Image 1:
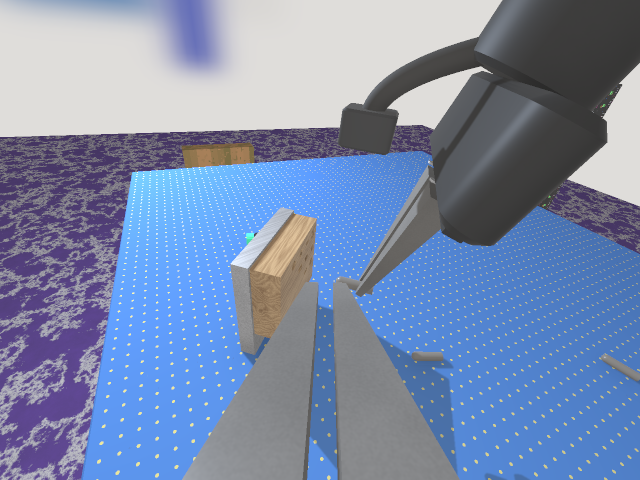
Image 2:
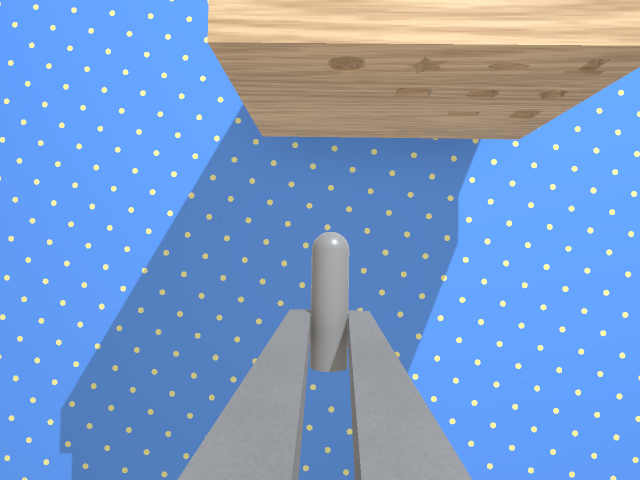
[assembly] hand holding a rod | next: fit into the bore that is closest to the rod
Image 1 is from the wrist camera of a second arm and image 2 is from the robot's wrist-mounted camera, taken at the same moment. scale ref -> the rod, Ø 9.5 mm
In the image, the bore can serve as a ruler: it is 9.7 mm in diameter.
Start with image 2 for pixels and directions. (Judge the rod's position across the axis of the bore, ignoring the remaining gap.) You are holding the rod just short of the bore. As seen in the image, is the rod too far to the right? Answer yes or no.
No

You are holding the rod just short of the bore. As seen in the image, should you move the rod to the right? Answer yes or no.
Yes

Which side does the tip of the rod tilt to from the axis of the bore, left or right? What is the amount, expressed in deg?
0 deg

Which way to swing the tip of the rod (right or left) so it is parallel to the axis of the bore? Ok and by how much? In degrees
0 deg
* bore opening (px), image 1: (293, 265)
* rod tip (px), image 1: (336, 280)
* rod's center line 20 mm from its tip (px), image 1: (357, 285)
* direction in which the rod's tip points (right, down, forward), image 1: [-0.96, -0.22, 0.19]
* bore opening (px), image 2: (346, 65)
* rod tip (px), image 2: (330, 232)
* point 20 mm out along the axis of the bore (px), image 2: (345, 143)
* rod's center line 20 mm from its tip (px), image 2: (329, 311)
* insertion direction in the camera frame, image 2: [0.02, -1.00, 0.03]
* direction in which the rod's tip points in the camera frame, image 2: [0.02, -1.00, 0.03]
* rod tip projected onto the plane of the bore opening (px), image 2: (333, 67)
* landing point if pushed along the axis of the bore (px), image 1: (292, 269)
